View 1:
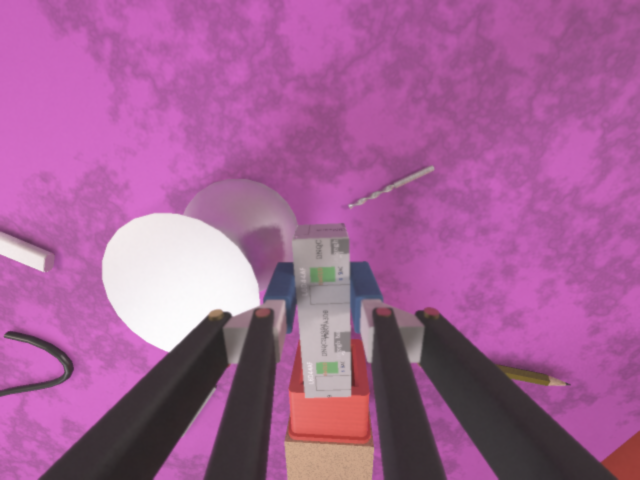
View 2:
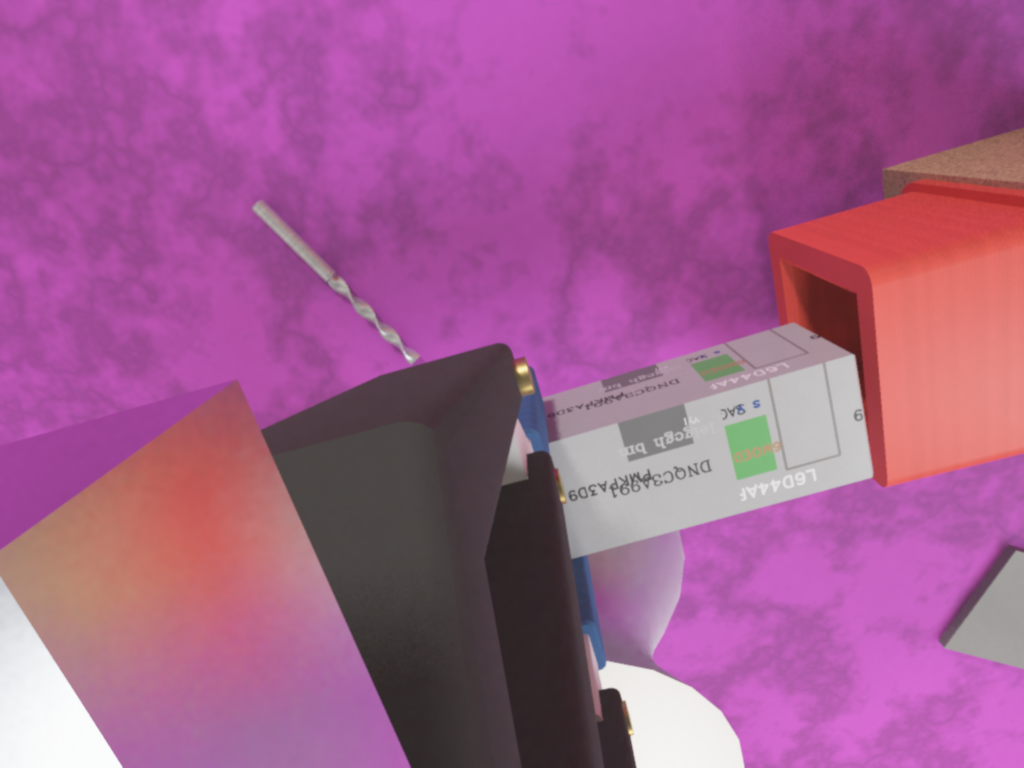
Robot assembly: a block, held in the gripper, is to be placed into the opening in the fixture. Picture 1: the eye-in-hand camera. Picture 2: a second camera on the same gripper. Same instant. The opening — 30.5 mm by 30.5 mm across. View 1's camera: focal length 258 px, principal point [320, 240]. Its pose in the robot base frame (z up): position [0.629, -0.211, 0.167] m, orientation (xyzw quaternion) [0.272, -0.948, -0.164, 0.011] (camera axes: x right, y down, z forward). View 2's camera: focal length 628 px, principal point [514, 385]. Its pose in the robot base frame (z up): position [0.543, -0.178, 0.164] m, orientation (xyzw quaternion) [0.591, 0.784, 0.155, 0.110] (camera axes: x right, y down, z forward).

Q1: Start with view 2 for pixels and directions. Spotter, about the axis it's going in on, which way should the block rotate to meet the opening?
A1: Clockwise
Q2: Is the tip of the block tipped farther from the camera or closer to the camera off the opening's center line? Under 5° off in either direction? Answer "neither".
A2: neither
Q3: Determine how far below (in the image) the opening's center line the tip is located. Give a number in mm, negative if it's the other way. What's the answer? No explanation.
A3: 9
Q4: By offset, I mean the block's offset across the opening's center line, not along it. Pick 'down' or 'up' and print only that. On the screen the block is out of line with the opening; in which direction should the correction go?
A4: up
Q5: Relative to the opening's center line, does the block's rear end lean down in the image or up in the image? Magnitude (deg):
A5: 1° down
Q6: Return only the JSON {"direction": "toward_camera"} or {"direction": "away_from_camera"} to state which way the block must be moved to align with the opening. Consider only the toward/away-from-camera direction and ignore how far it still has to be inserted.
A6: {"direction": "away_from_camera"}
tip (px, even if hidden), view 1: [327, 379]
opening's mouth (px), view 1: [329, 362]
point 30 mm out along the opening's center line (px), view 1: [329, 322]
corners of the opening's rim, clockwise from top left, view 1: [308, 344], [352, 346], [355, 383], [302, 381]
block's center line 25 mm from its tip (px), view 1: [325, 342]
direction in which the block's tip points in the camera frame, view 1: [0.05, 0.95, 0.32]
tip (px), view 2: [832, 394]
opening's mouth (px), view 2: [821, 349]
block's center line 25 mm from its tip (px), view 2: [702, 431]
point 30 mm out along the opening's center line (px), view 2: [684, 386]
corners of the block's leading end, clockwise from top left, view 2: [797, 324], [854, 355], [873, 473], [815, 424]
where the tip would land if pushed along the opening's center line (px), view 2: [869, 384]
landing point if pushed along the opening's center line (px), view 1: [327, 388]
